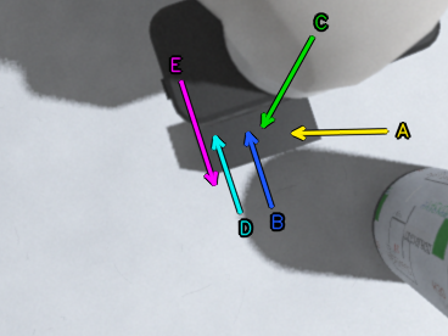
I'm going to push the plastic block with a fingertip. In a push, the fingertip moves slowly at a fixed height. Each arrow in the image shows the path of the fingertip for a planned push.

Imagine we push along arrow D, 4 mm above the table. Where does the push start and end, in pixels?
From [240, 212] to [215, 137]

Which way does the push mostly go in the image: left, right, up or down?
up

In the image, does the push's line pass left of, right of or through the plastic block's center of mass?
Left of it

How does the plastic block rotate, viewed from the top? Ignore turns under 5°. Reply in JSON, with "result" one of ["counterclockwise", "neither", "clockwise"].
{"result": "clockwise"}
